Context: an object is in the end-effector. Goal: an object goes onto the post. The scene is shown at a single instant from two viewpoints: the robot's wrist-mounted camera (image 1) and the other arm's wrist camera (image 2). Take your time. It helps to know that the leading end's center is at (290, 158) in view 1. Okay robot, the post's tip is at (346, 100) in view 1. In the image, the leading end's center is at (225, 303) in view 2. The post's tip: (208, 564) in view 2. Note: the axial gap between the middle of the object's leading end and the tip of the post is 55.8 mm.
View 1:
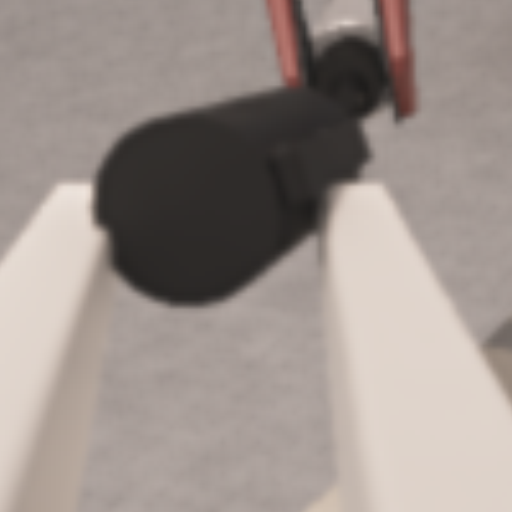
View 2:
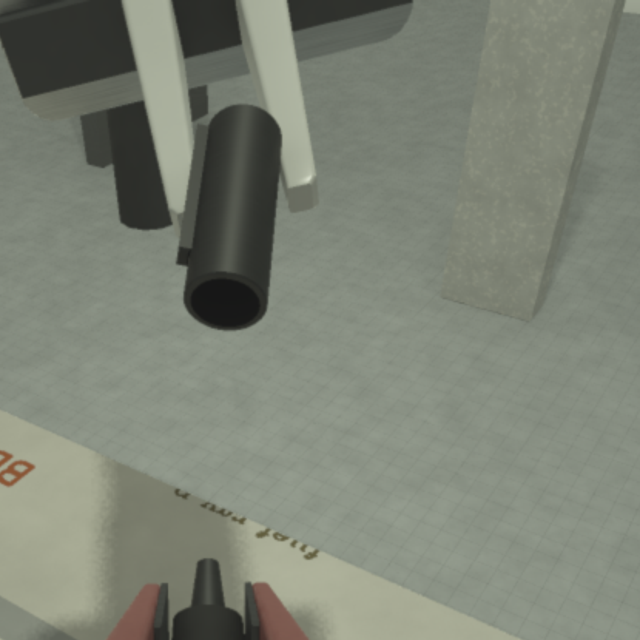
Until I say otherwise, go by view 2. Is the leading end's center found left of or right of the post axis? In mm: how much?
3.3 mm right

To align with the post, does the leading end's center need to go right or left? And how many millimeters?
3.3 mm left

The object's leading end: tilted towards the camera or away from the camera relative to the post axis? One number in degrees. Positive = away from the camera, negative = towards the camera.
+8

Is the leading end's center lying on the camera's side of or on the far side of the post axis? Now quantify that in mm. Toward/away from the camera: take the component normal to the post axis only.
4.2 mm to the camera's side

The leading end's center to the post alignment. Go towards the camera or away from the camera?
Away
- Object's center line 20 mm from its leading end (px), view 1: (251, 178)
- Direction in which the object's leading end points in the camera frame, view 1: [0.22, 0.04, 0.97]
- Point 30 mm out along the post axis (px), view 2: (208, 420)
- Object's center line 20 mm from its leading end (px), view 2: (234, 225)
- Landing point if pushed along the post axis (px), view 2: (228, 549)
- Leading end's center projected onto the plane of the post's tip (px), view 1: (319, 76)

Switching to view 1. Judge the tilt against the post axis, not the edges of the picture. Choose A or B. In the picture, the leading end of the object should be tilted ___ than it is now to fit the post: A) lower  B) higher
B

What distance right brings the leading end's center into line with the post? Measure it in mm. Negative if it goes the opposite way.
+4.0

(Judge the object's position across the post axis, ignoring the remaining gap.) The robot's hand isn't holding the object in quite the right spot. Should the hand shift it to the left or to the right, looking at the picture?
It should shift it to the right.
